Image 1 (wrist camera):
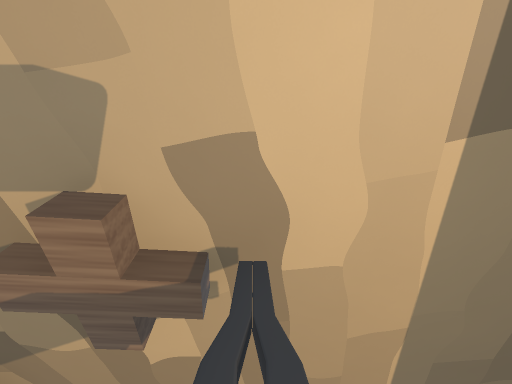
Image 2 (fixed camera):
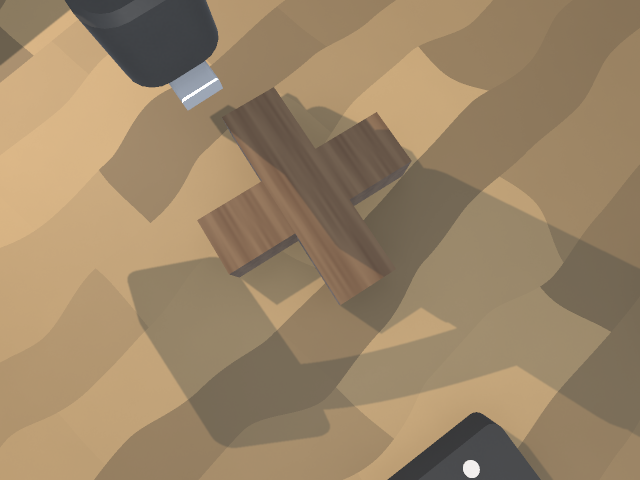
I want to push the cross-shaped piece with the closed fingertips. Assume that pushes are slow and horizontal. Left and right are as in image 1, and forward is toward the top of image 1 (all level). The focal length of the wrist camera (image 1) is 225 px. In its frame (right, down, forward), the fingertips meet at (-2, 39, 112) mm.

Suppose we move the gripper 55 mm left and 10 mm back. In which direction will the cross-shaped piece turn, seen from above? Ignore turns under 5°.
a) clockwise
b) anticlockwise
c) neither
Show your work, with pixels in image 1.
The push goes from (252, 270) to (146, 283).
In image 1, it goes mostly left.
The center of mass is at (108, 280). Projected to the push's height, it's at (102, 290).
The push's line passes through the center of mass.
Pushing left, through the center of mass, slides it with almost no turn.
Answer: c
